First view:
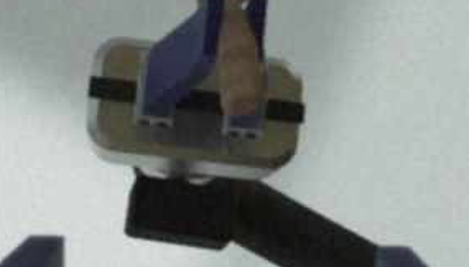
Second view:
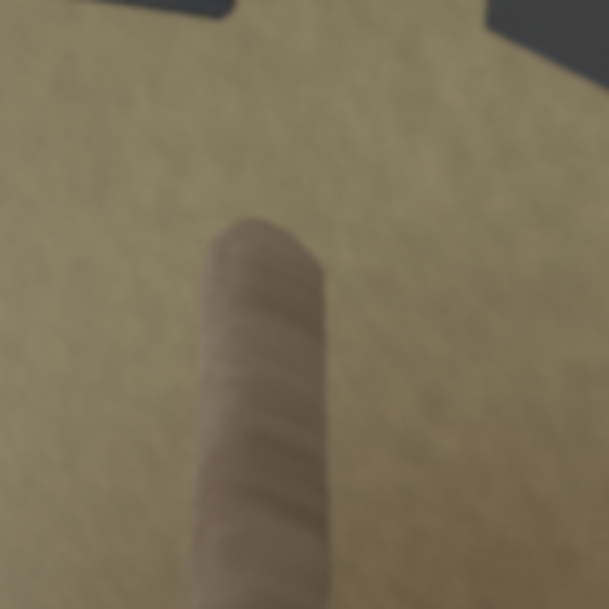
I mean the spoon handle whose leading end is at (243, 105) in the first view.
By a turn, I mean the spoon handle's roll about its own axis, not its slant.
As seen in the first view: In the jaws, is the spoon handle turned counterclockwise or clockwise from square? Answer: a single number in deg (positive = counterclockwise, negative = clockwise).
30
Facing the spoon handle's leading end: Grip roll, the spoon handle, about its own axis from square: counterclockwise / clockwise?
counterclockwise
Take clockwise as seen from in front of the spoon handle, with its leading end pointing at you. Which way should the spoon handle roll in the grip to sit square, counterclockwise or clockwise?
clockwise
